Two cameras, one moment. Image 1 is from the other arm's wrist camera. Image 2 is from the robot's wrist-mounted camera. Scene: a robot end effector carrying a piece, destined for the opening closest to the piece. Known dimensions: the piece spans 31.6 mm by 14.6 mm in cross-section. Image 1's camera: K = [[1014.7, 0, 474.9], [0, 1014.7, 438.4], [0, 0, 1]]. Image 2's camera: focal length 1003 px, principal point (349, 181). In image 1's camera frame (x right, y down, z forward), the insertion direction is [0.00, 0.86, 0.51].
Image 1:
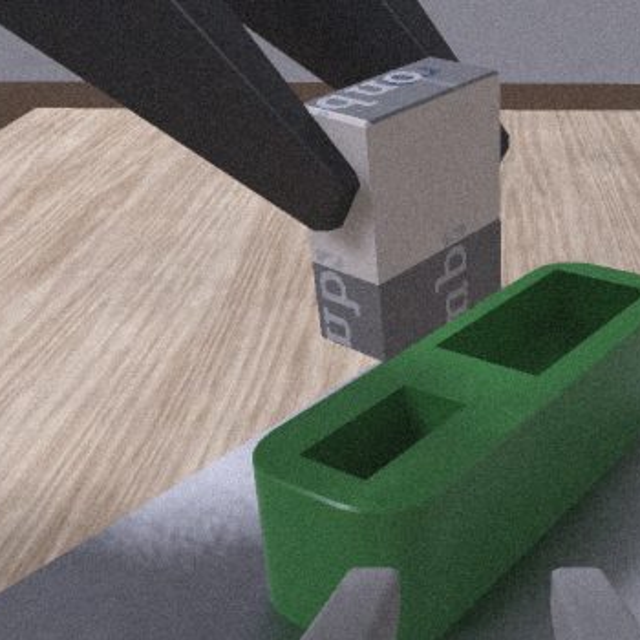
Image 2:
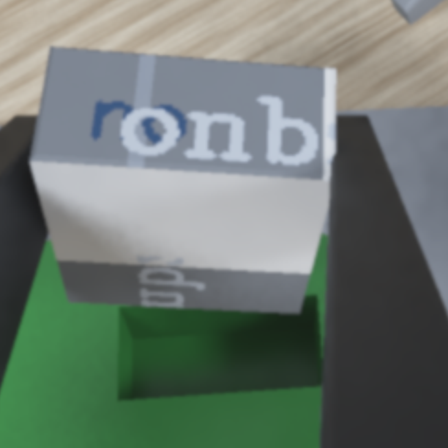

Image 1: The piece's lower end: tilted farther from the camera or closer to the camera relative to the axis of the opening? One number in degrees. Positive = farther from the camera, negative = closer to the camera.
4.9
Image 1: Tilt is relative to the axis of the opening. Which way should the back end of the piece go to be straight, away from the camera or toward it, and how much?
Away from the camera, 4.9 degrees.
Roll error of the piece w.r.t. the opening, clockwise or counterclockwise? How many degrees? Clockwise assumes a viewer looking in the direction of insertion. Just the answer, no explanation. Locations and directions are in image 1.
clockwise, 5.0°
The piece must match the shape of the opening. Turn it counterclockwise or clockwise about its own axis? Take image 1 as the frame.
counterclockwise
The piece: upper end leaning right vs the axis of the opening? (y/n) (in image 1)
no
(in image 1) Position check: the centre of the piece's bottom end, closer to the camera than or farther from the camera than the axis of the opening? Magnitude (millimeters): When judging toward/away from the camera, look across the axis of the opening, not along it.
closer, 0.8 mm
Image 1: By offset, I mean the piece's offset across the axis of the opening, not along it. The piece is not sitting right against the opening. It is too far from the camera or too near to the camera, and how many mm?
Too near to the camera, by 0.8 mm.
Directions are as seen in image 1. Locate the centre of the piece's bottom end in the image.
(414, 314)
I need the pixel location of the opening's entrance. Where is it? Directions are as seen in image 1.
(386, 428)
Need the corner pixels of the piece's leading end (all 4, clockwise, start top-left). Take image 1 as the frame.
(326, 338), (439, 272), (497, 292), (385, 362)
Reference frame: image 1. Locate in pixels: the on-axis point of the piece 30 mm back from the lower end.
(404, 148)
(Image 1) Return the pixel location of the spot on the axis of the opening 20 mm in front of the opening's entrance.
(381, 332)
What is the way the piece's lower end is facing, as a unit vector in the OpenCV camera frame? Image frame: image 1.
[0.02, 0.81, 0.58]
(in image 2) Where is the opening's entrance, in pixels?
(220, 346)
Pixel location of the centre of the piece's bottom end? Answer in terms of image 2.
(189, 261)
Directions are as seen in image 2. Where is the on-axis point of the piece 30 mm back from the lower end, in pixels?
(190, 155)
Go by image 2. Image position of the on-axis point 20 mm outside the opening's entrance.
(212, 303)
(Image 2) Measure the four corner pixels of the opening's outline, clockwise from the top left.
(118, 306), (317, 294), (324, 386), (117, 400)
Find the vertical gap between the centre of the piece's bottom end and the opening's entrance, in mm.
23.6 mm
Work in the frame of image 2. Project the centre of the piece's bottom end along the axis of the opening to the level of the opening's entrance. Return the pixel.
(201, 316)
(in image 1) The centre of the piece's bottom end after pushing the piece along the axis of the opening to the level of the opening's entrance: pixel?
(418, 430)
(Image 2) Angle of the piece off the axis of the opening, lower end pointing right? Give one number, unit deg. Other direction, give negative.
-5.1
